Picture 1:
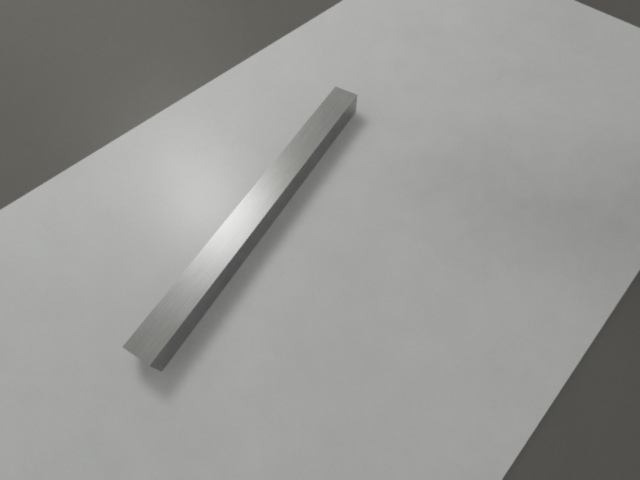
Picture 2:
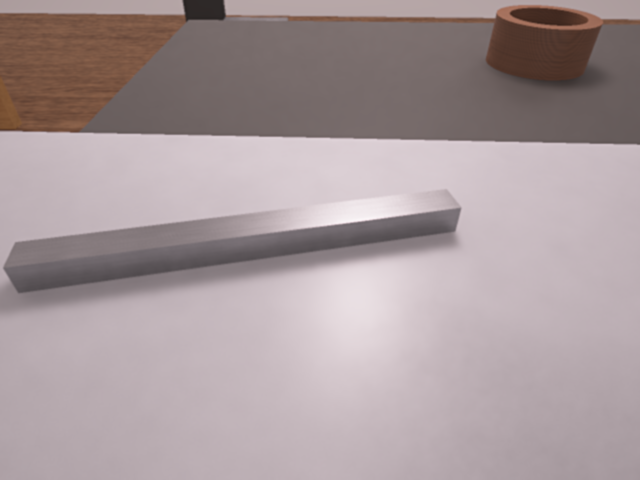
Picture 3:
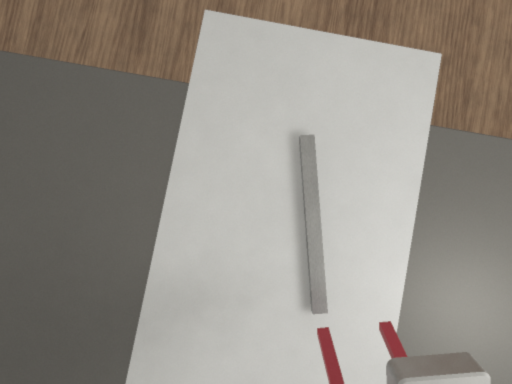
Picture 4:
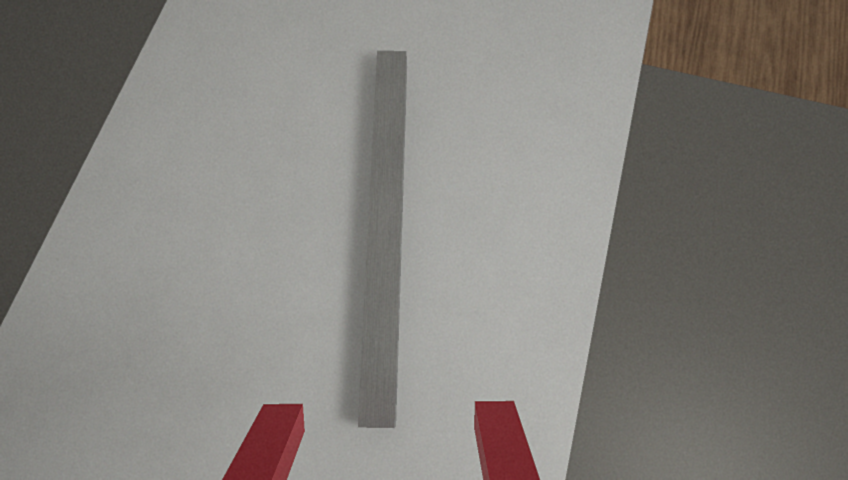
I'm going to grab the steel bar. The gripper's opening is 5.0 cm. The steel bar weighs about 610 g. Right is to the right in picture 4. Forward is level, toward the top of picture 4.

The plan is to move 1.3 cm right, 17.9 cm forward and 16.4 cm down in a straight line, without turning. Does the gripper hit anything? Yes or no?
Yes
